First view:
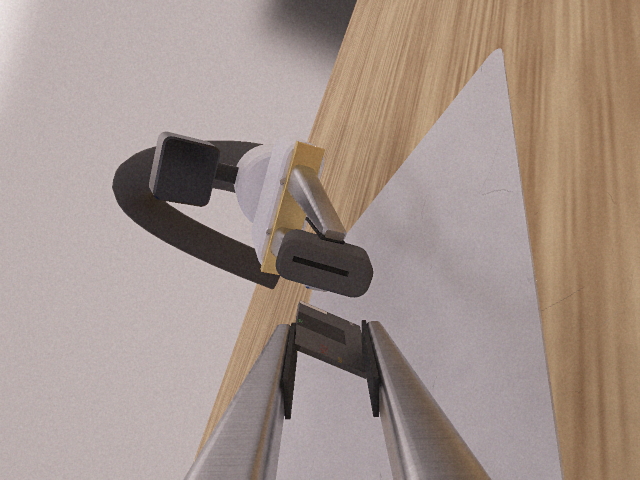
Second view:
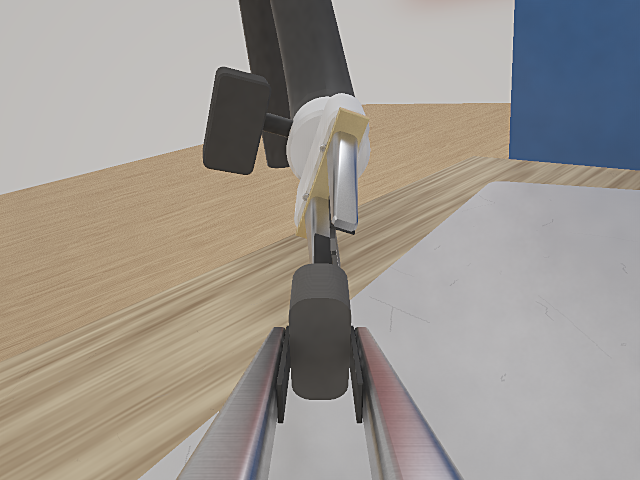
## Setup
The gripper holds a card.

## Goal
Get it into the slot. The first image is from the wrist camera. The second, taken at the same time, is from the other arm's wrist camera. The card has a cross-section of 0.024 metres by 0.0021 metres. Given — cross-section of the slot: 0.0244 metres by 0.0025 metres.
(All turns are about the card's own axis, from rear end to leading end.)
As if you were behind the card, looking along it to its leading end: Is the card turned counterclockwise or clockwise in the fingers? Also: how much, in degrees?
27 degrees clockwise
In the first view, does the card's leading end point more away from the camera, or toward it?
away
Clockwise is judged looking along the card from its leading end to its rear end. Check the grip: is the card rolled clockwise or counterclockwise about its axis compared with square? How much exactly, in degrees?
27 degrees counterclockwise
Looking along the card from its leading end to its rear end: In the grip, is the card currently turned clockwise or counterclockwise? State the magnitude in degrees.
27 degrees counterclockwise
